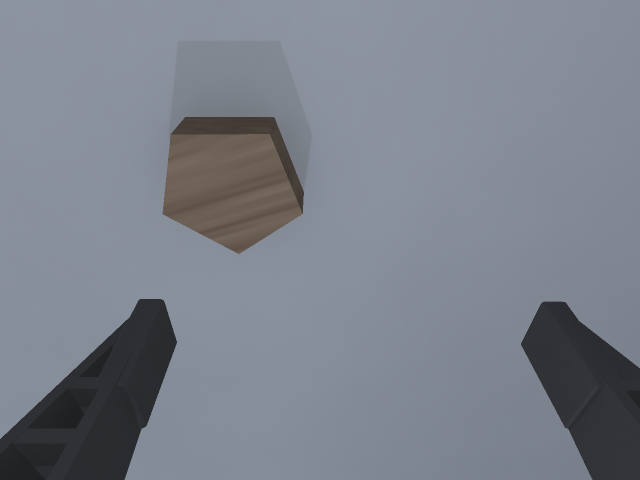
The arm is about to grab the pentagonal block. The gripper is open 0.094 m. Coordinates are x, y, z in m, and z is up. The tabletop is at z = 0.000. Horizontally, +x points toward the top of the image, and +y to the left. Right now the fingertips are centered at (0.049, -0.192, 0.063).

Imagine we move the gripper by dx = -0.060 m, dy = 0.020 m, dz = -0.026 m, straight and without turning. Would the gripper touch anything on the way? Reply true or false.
false
